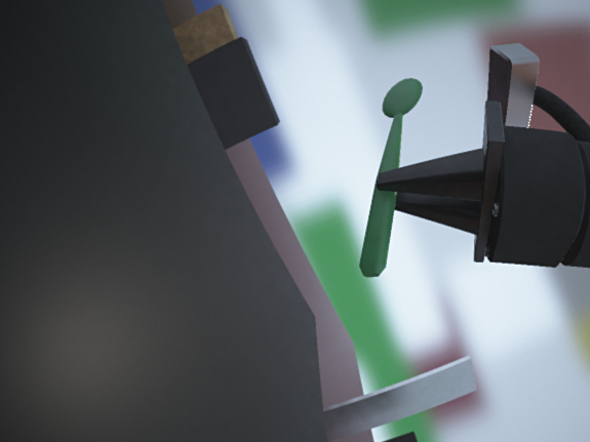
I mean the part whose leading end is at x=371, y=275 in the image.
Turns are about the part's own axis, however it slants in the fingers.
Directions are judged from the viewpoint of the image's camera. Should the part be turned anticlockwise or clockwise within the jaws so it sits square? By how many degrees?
Clockwise, 18.7°
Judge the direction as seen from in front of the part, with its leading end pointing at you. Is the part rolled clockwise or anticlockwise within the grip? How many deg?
Anticlockwise, 18.7°
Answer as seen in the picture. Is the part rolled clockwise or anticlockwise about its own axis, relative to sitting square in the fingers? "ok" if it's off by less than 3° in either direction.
Anticlockwise
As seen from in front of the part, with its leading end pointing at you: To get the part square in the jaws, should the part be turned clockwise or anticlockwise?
Clockwise
